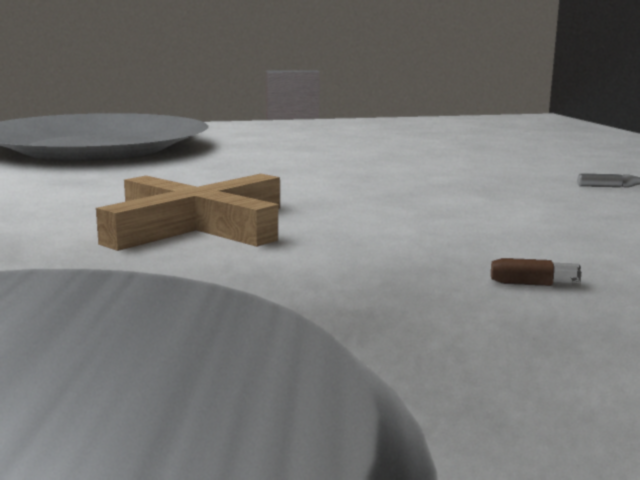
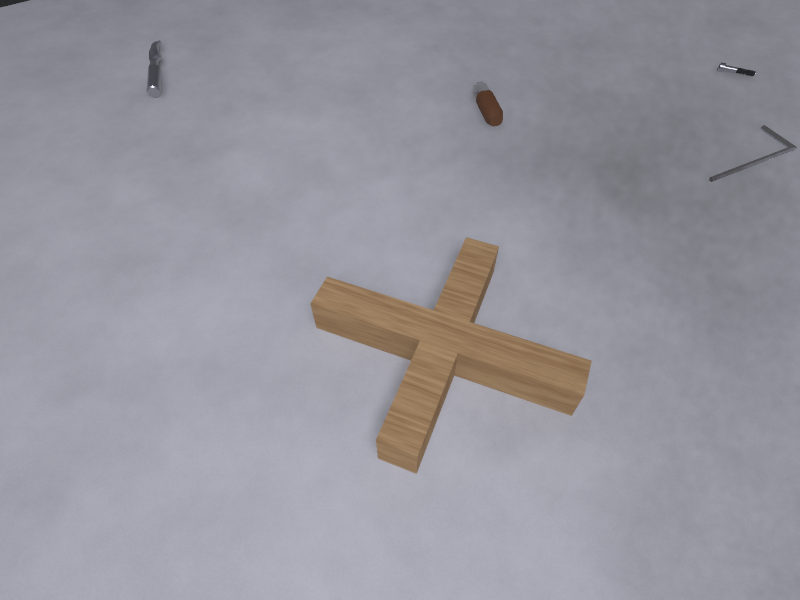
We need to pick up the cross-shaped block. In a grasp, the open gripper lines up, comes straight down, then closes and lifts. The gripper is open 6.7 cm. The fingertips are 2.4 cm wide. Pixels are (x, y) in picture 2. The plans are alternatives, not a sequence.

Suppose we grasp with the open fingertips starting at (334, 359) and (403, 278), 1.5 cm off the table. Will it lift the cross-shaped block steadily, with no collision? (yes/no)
yes

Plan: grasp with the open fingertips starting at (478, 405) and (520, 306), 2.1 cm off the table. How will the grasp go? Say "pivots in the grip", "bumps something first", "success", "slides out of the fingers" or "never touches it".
success

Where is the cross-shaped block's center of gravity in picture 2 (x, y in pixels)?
(443, 343)

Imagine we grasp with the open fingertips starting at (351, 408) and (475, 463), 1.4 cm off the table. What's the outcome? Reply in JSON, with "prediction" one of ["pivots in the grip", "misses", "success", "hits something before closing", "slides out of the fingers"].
{"prediction": "success"}

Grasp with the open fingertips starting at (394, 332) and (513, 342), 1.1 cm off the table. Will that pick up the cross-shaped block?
No.

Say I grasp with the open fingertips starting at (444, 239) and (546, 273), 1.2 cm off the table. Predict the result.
It's held firmly, and lifts cleanly.

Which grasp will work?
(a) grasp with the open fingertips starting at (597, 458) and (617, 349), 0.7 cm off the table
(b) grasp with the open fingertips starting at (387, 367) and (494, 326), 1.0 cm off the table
(b)

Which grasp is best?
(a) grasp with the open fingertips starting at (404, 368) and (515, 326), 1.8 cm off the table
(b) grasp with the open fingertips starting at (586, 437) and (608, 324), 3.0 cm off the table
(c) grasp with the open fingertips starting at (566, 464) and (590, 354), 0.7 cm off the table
(c)
